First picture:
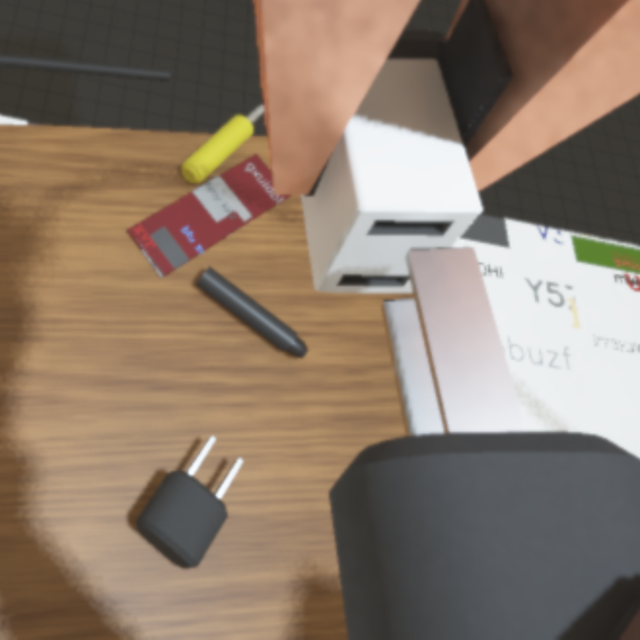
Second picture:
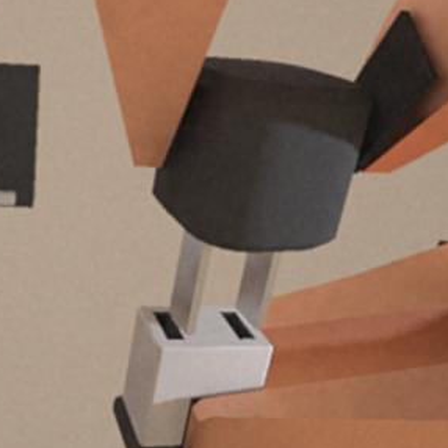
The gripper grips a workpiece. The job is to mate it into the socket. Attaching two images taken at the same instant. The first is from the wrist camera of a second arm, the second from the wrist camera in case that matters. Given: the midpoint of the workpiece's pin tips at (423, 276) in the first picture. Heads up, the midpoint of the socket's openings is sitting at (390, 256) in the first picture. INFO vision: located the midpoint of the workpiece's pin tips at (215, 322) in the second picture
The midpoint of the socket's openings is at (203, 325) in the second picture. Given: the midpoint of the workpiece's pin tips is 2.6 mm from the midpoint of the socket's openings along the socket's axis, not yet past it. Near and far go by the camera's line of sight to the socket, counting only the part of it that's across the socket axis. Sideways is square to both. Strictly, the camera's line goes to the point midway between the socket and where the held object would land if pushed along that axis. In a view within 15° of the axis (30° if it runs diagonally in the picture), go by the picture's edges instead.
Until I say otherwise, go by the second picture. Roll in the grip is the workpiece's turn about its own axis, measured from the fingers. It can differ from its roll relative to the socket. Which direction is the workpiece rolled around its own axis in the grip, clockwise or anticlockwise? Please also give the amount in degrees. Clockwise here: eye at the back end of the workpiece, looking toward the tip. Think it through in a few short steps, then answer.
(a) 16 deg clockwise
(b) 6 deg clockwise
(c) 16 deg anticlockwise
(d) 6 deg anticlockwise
Across its tip, its midline runs from (176, 324) to (252, 319)
Square in the fingers, that would run from (172, 317) to (257, 326)
So it's rolled about 16° anticlockwise
Final answer: c
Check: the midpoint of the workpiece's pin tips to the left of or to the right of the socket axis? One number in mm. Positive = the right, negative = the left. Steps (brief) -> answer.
Tip at (215, 322), socket at (203, 325)
Gap along the axis ≈ 2.6 mm
Pushed straight in, it lands at (212, 335)
Its miss has a component of 11.2 px to the right
Scale that way ≈ 6.2 px/mm
Offset = 11.2 / 6.2 = 1.8 mm
Final answer: +1.8
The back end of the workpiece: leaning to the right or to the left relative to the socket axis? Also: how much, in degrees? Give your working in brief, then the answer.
Tip at (215, 322)
30 mm back along its center line: (252, 152)
If it were straight, that would be at (252, 152)
The difference has a component of 0.0 px to the left
At about 6.97 px/mm, that's 0.0 / 6.97 = 0.0 mm
Its back end leans asin(0.0 / 30) = 0° that way
Final answer: 0 deg
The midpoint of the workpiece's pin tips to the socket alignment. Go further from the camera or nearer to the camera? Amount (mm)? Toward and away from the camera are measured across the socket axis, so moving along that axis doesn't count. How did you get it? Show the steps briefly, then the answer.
The second picture: tip at (215, 322), socket at (203, 325)
The first picture: tip at (423, 276), socket at (390, 256)
Let g be the gap along the axis, d the offset away from the second picture's camera, and s the offset to the right in the second picture
s ≈ 1.8 mm
In the second picture it looks 1.0 mm out along the axis: 0.85 g + 0.52 d - 0.01 s = 1.0
In the first picture it looks 2.6 mm out along the axis: 0.91 g - 0.33 d - 0.26 s = 2.6
Solving: g = 2.6 mm, d = -2.2 mm
Final answer: further, 2.2 mm
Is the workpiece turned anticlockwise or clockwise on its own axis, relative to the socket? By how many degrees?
anticlockwise, 6 deg
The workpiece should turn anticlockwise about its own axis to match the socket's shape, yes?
no
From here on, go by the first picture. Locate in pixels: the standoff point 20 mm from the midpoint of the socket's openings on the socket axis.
(430, 447)
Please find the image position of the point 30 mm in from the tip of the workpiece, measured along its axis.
(499, 602)
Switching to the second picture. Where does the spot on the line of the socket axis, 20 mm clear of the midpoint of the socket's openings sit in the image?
(225, 219)
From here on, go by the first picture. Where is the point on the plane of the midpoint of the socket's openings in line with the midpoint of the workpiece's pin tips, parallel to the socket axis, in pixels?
(417, 254)
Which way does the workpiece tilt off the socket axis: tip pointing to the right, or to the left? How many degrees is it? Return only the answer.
0 deg
